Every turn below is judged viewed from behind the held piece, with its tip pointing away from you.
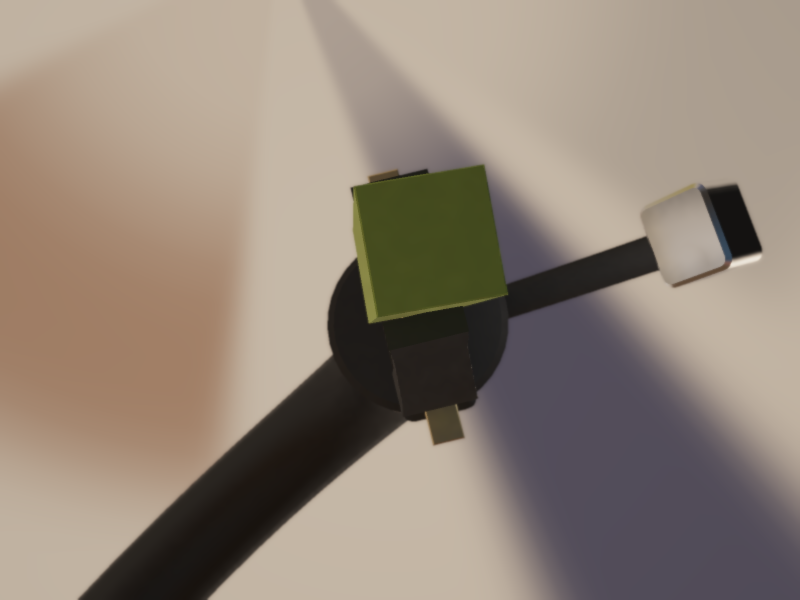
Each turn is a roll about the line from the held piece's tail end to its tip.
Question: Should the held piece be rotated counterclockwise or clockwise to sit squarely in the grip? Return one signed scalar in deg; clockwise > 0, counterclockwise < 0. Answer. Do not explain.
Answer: 3
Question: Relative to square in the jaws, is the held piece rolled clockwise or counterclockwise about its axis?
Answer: Counterclockwise
